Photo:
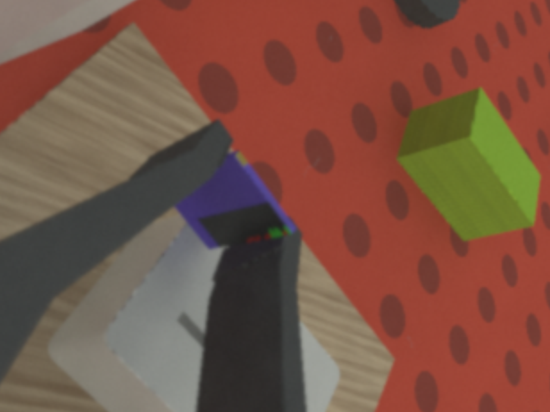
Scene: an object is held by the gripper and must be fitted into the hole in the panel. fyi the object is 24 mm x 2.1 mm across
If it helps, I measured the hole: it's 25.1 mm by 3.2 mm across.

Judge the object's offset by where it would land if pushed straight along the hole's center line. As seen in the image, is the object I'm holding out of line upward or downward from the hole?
upward
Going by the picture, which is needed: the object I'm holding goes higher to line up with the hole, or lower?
lower
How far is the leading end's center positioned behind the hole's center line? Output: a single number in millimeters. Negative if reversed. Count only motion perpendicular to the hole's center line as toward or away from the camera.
-1
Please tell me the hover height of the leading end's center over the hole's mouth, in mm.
1
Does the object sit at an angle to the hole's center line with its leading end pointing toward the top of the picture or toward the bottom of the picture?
Up
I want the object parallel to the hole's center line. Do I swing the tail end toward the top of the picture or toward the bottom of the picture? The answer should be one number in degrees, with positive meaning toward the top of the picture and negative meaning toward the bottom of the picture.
3
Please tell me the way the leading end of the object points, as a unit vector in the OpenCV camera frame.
[-0.78, 0.17, 0.61]
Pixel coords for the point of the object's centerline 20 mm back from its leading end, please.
[233, 201]
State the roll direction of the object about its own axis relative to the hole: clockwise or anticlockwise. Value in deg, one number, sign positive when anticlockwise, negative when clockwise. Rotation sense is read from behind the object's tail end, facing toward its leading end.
-2
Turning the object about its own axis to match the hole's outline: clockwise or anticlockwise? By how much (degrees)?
2° anticlockwise
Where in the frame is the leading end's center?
[183, 213]
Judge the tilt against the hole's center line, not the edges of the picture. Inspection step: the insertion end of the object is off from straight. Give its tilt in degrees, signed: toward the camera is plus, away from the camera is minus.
-5°
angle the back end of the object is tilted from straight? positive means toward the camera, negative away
+5°
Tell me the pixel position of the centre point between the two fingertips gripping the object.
[228, 196]
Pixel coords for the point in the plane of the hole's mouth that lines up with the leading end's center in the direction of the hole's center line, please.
[179, 214]
